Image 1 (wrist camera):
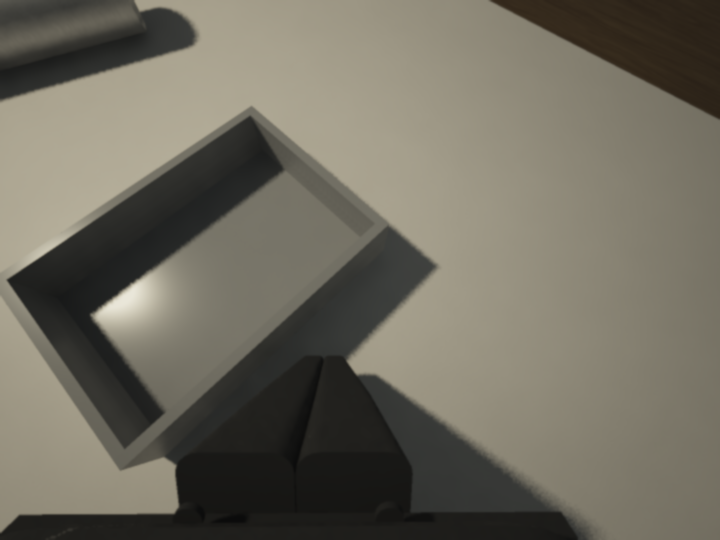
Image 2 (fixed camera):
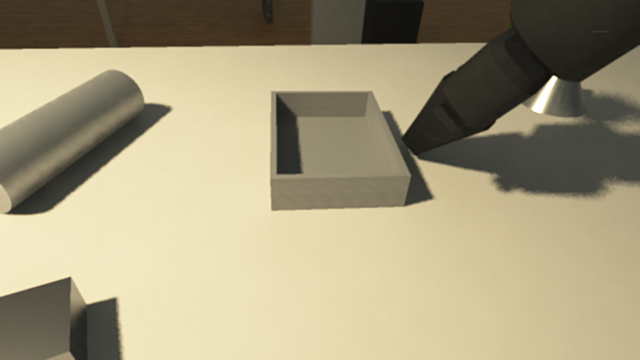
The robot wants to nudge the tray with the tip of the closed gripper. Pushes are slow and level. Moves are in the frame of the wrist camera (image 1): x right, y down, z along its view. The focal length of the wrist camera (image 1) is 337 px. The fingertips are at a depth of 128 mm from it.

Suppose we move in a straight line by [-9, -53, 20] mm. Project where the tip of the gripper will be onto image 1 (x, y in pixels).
[307, 239]

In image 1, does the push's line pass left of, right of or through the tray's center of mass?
Right of it

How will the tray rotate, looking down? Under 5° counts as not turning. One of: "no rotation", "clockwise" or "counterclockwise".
counterclockwise
